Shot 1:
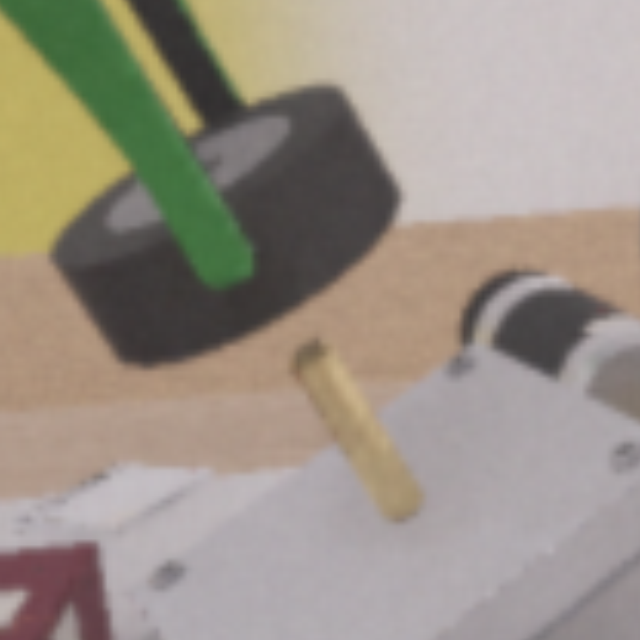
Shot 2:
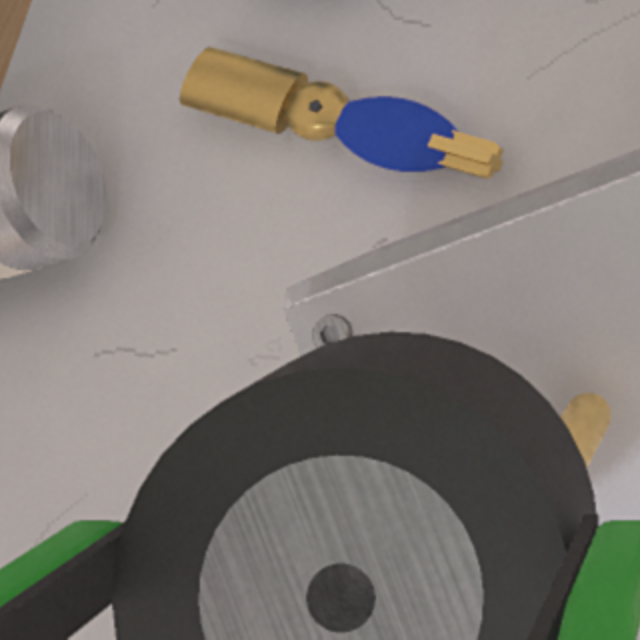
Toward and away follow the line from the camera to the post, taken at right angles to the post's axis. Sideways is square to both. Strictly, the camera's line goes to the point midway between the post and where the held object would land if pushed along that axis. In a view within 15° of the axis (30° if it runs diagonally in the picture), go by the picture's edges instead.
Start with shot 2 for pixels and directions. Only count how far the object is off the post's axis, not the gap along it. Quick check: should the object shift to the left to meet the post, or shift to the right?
It should shift to the right.
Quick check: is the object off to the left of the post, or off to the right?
It's off to the left.
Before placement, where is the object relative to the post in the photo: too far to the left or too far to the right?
It's too far to the left.
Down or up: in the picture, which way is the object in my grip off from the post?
down
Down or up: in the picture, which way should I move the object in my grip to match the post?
up
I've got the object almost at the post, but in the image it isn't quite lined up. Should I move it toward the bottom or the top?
top
